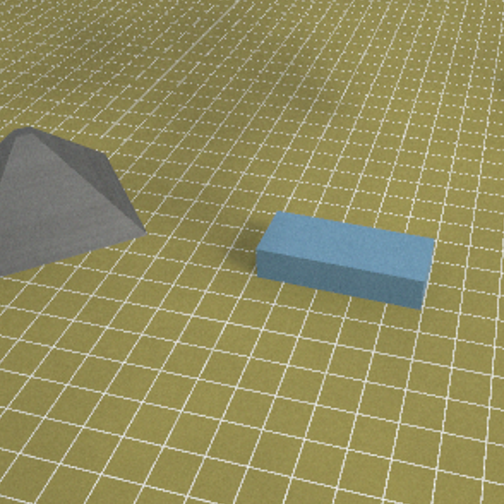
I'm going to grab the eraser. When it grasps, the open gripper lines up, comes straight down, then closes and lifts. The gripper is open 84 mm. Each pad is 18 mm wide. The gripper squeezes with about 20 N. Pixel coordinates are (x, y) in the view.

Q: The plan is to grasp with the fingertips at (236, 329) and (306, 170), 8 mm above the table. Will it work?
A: Yes.
